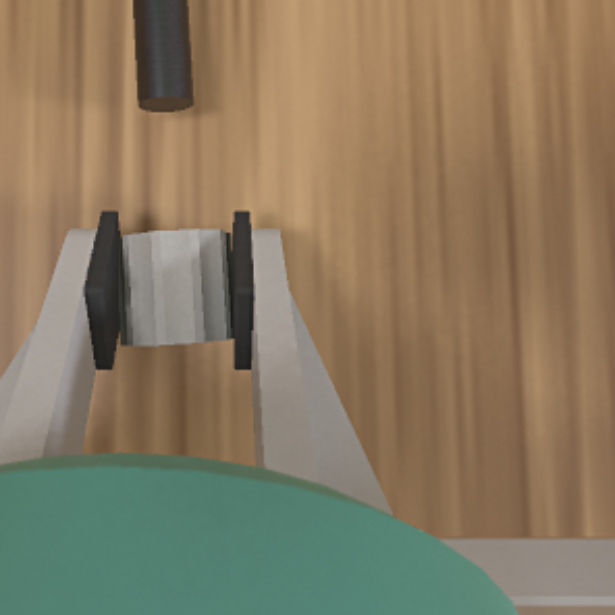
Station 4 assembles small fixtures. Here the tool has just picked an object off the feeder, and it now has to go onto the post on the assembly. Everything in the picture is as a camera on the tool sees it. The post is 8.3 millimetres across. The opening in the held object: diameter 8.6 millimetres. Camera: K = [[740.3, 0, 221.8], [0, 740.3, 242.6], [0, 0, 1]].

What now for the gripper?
It's lined up and straight, so slide it straight on.
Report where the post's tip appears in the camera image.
[166, 104]
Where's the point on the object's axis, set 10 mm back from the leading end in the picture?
[177, 305]
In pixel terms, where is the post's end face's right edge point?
[194, 103]
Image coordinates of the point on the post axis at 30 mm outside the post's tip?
[177, 309]
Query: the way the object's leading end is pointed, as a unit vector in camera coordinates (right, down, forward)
[-0.06, -0.99, 0.09]
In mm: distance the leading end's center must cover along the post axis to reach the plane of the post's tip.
19.4 mm
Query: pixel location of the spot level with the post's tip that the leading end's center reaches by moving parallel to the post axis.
[166, 104]
